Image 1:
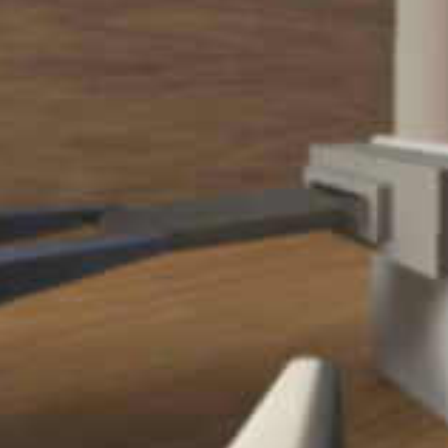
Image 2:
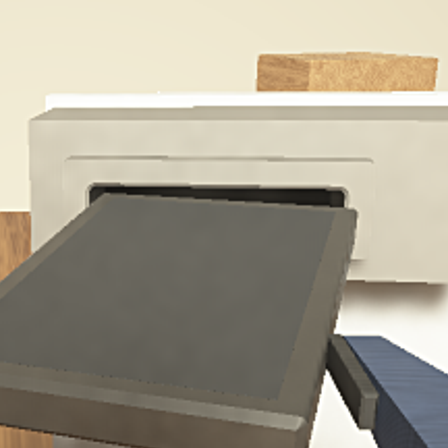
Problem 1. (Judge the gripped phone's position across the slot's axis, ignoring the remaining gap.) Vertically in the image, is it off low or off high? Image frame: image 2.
Low
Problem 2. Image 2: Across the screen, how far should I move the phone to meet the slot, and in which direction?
3 mm to the left
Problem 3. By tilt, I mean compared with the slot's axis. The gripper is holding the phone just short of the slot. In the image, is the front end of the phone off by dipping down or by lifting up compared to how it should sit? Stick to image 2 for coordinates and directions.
up
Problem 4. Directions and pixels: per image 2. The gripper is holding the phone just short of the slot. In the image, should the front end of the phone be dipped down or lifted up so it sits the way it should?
down
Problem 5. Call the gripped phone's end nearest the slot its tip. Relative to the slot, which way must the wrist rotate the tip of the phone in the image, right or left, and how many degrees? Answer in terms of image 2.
Left, 10 degrees
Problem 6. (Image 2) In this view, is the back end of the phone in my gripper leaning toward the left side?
Yes
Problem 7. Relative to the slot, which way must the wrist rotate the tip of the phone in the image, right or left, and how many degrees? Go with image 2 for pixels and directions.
Left, 10 degrees
